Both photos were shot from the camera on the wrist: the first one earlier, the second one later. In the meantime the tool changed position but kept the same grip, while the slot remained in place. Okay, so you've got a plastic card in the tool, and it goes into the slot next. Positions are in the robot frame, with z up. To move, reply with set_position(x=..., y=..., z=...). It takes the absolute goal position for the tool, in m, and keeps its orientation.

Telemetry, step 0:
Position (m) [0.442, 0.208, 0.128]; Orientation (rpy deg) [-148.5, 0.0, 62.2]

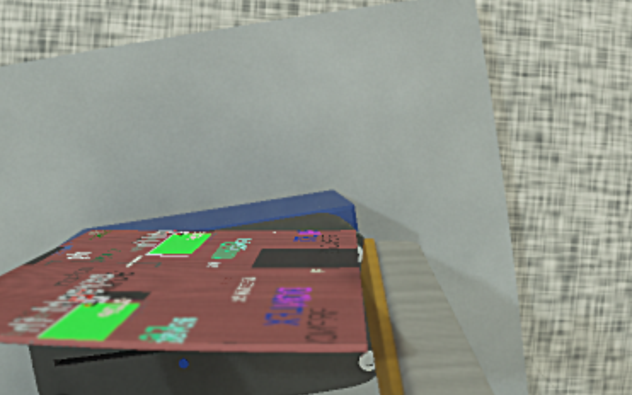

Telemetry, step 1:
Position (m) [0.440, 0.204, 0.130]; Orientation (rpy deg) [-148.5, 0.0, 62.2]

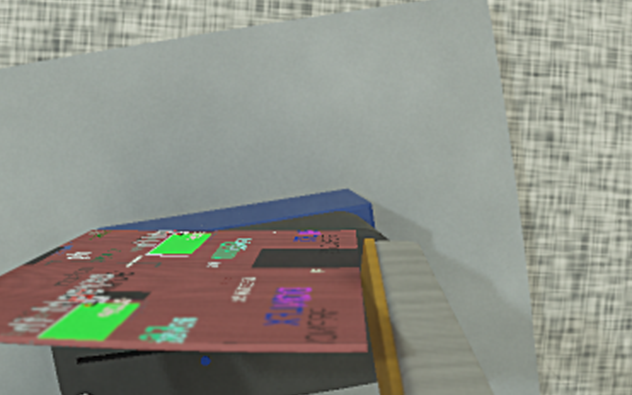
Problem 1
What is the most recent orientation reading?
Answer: [-148.5, 0.0, 62.2]
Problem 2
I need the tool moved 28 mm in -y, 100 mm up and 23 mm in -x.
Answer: set_position(x=0.417, y=0.176, z=0.230)
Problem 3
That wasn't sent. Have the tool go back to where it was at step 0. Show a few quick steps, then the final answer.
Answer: Now at [0.440, 0.204, 0.130]
Move by [0.002, 0.004, -0.002]
x: 0.440 + 0.002 = 0.442
y: 0.204 + 0.004 = 0.208
z: 0.130 - 0.002 = 0.128
Final answer: set_position(x=0.442, y=0.208, z=0.128)
